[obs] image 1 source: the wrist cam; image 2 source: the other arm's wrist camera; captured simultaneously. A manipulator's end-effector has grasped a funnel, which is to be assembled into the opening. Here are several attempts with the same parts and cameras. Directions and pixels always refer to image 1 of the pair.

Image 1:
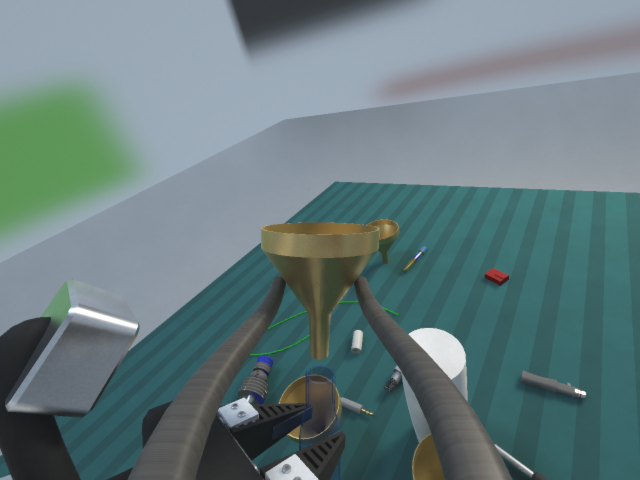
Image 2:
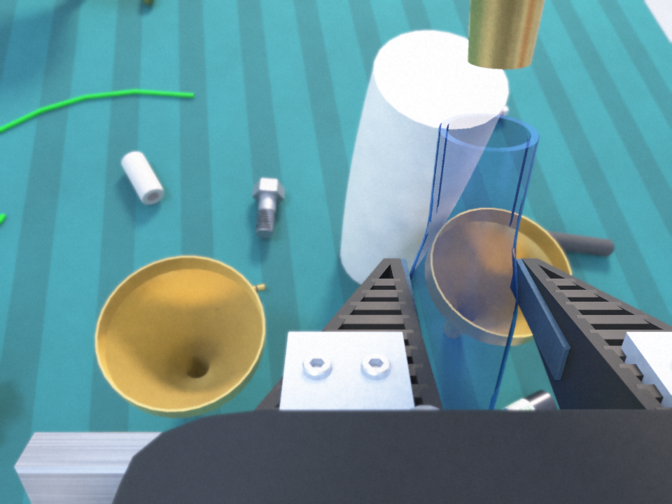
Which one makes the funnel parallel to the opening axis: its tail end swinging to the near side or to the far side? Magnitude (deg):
Near side, 2°
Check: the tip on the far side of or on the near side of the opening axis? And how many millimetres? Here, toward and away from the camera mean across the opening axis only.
Near side, 0.1 mm

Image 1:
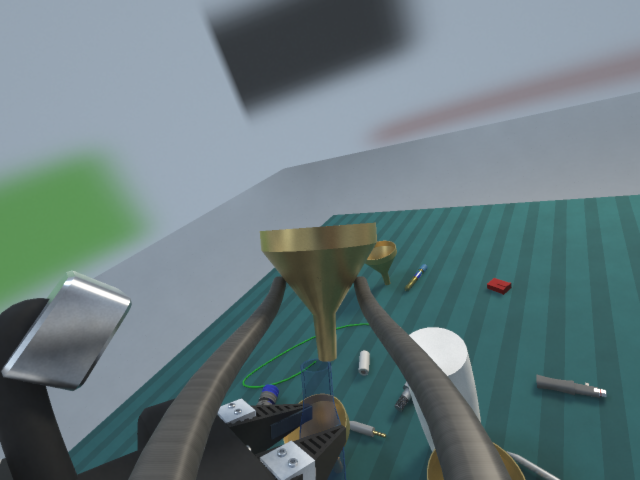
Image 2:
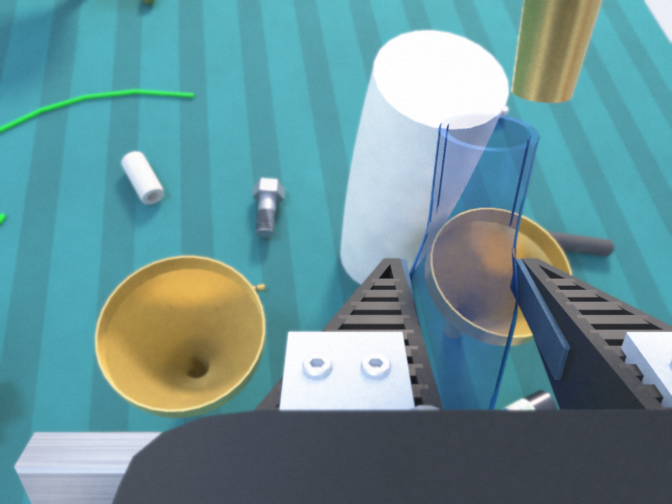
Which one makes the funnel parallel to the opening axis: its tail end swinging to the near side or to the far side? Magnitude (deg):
0°
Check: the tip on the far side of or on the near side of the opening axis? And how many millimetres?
Near side, 5.5 mm

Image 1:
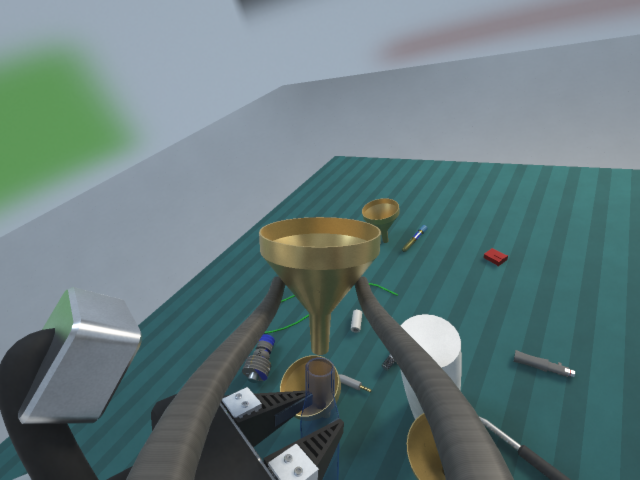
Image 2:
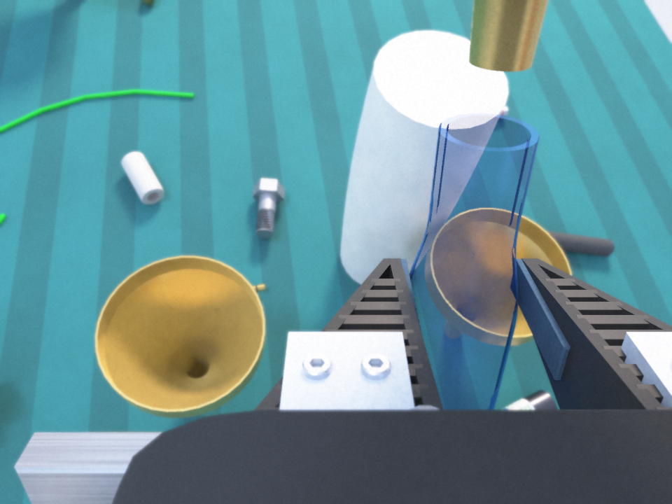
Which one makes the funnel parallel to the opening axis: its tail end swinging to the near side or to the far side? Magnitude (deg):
0°
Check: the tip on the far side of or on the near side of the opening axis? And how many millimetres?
0.0 mm
